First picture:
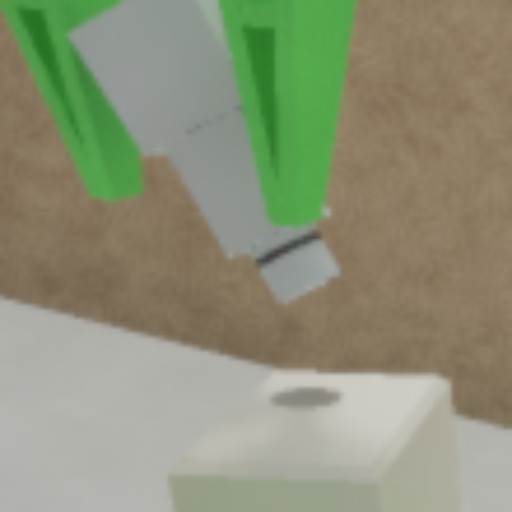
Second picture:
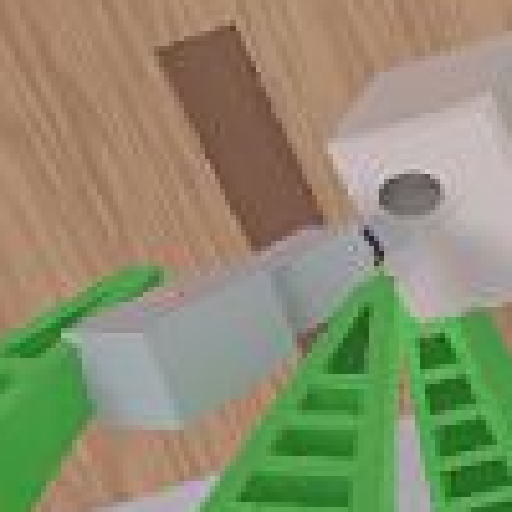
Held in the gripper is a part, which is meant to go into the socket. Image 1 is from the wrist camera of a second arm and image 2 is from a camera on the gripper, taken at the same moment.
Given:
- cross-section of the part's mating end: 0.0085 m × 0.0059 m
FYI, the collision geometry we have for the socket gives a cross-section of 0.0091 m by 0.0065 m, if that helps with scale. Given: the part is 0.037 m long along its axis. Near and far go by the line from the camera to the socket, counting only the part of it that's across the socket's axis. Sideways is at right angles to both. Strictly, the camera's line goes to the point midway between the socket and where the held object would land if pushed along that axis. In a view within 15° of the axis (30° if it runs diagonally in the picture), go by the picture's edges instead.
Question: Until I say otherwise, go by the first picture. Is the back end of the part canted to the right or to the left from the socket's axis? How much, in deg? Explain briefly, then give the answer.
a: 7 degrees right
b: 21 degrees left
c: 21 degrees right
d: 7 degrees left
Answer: Tip at (310, 288)
30 mm back along its center line: (182, 62)
If it were straight, that would be at (277, 37)
The difference has a component of 101.1 px to the left
At about 9.34 px/mm, that's 101.1 / 9.34 = 10.8 mm
Its back end leans asin(10.8 / 30) = 21° that way, so its tip points to the right
Answer: b

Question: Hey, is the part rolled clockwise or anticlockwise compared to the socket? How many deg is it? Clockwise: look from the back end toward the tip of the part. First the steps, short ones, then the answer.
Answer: Across its tip, its midline runs from (282, 302) to (337, 274)
Matched to the socket, that would run from (283, 302) to (337, 274)
So it's rolled about 1° anticlockwise
Answer: Anticlockwise, 1 degree

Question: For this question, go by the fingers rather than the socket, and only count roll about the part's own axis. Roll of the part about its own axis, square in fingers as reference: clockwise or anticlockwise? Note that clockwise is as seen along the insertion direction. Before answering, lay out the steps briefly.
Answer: Across its tip, its midline runs from (282, 302) to (337, 274)
Square in the fingers, that would run from (289, 300) to (331, 277)
So it's rolled about 21° anticlockwise
Answer: Anticlockwise

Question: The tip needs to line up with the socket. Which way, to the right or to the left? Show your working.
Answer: Tip at (310, 288), socket at (306, 397)
Gap along the axis ≈ 13.9 mm
Pushed straight in, it lands at (323, 392)
Its miss has a component of 18.0 px to the right
Scale that way ≈ 8.45 px/mm
Offset = 18.0 / 8.45 = 2.1 mm
Answer: Left

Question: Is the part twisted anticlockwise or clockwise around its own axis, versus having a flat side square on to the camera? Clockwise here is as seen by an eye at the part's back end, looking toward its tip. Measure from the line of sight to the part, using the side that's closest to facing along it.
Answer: Clockwise

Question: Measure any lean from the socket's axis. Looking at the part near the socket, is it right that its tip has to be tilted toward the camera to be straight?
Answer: No

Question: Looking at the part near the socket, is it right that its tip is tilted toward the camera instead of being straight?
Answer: Yes

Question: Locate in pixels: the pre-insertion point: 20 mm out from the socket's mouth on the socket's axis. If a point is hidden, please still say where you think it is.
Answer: (285, 244)

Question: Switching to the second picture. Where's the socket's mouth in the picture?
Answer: (410, 195)

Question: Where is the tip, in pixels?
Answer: (386, 232)

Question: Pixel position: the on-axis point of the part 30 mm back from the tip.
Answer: (181, 346)

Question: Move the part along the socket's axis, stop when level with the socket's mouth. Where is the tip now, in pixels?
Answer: (415, 180)
